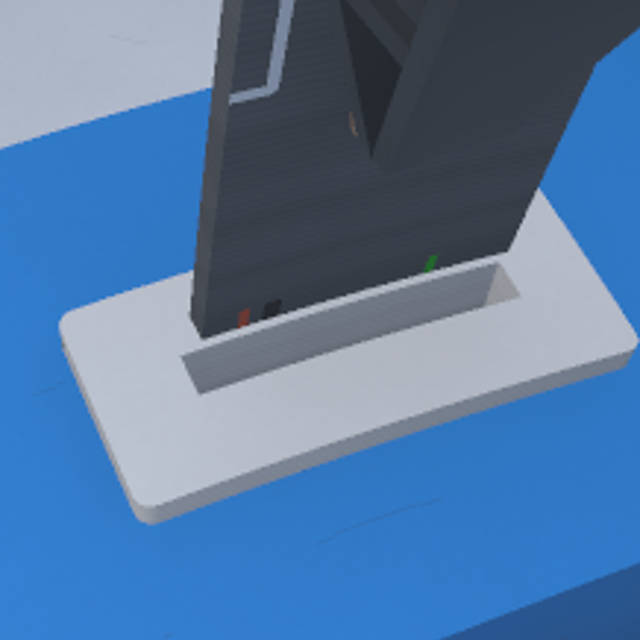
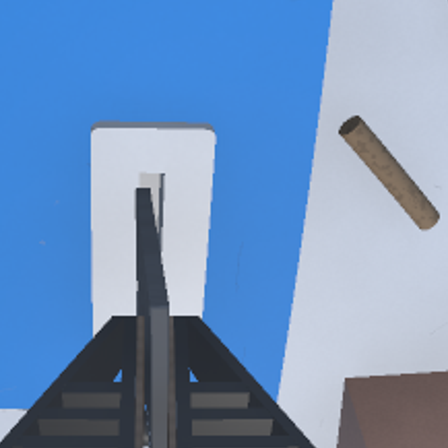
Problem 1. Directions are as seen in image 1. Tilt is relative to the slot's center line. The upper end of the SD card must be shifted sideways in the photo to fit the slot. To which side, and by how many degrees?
Left, 3°
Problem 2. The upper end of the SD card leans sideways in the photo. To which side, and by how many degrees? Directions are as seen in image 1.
Right, 3°
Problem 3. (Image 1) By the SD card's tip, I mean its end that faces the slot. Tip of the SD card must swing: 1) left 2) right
2
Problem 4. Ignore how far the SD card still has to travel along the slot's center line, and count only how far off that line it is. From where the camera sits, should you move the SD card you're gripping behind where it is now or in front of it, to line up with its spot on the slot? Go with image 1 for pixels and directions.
In front
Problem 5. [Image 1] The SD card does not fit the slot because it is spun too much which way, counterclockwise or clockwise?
counterclockwise
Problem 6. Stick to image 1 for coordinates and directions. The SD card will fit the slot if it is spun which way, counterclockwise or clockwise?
clockwise
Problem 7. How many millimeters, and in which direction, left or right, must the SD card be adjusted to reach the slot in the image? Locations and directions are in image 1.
1 mm, right
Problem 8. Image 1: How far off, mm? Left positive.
1 mm
